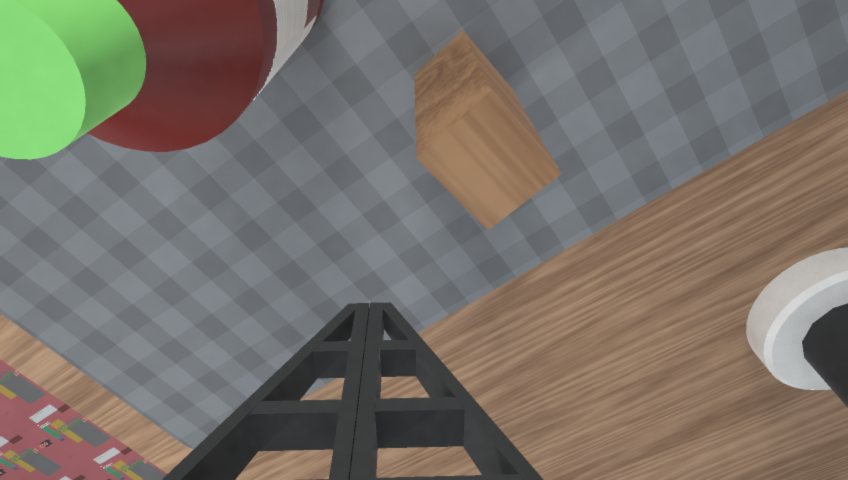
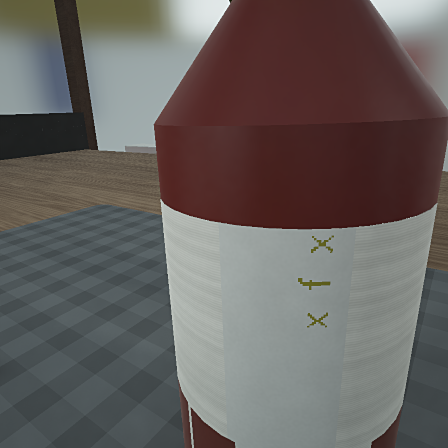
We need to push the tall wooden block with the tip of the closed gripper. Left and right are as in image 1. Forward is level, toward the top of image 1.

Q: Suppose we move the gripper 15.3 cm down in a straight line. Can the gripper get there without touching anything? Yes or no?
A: No
